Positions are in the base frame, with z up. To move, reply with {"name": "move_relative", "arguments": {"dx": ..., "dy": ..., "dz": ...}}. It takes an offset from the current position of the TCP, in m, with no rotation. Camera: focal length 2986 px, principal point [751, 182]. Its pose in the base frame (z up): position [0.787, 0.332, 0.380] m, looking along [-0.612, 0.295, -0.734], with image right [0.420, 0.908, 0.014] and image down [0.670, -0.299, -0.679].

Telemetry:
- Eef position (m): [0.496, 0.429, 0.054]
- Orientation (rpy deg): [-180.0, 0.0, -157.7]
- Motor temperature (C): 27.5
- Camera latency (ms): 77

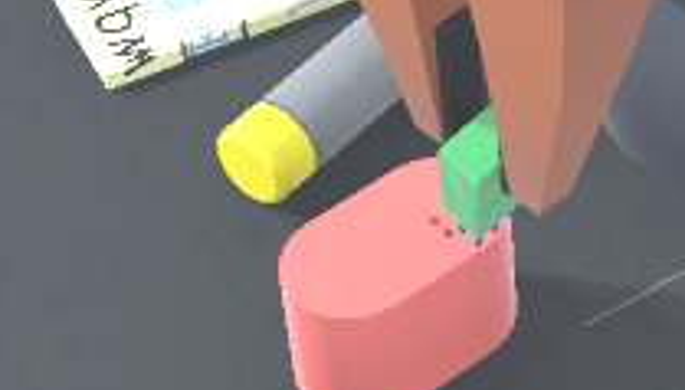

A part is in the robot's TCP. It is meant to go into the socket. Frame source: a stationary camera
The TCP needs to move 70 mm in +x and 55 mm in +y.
{"name": "move_relative", "arguments": {"dx": 0.070, "dy": 0.055, "dz": 0.000}}
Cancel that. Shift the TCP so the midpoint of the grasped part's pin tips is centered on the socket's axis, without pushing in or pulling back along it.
{"name": "move_relative", "arguments": {"dx": -0.008, "dy": -0.002, "dz": 0.000}}
